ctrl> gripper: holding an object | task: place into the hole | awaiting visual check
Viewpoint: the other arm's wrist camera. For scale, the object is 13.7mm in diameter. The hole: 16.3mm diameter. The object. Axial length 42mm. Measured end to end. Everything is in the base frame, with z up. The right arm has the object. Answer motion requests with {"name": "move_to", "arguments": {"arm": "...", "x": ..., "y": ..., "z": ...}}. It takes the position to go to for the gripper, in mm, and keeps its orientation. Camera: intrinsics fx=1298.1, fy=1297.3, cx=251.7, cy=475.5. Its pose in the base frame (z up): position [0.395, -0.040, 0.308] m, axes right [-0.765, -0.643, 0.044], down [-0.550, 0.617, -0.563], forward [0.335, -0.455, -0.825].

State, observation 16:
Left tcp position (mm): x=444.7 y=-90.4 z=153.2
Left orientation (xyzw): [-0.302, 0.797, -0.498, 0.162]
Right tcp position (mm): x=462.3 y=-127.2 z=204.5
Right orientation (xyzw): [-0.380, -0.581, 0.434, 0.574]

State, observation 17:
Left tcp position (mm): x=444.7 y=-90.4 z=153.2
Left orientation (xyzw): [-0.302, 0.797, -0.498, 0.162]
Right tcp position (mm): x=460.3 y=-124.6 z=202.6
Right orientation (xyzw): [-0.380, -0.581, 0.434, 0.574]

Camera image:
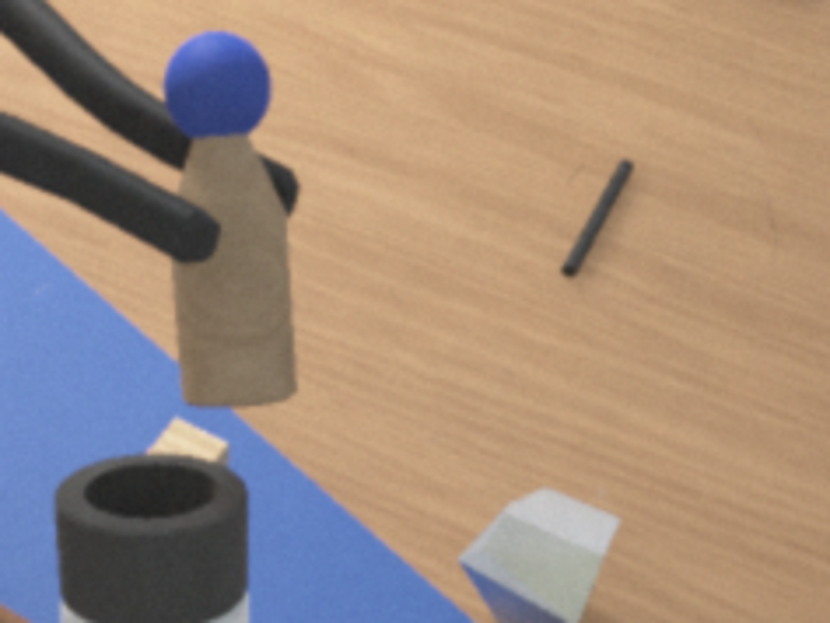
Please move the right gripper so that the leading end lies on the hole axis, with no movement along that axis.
{"name": "move_to", "arguments": {"arm": "right", "x": 467.5, "y": -116.4, "z": 203.2}}
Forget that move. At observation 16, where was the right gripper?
x=462.3 y=-127.2 z=204.5
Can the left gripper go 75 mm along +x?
{"name": "move_to", "arguments": {"arm": "left", "x": 519.7, "y": -90.4, "z": 153.2}}
